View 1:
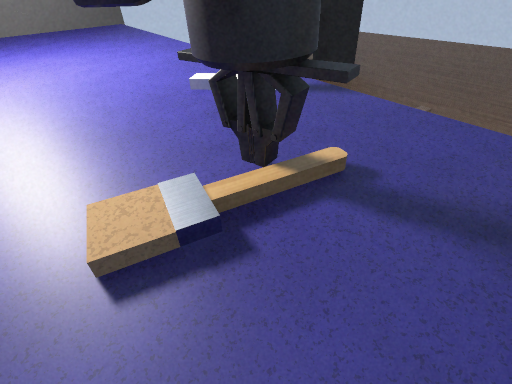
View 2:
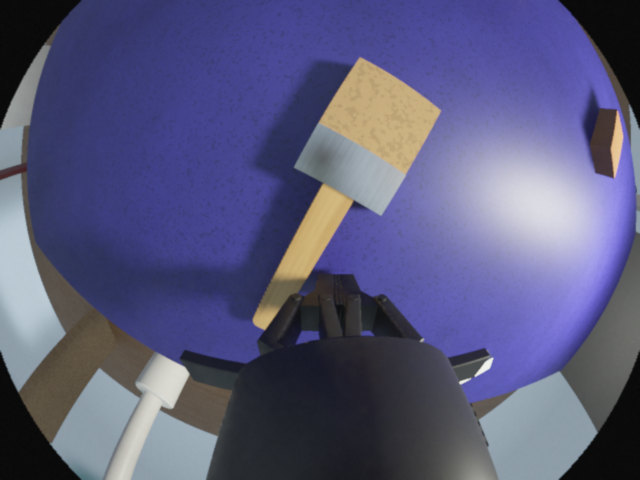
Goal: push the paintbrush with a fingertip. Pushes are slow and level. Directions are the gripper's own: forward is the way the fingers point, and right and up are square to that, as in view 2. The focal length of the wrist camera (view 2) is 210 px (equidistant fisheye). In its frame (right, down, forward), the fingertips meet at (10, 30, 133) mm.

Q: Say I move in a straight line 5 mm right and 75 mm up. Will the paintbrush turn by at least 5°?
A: No.
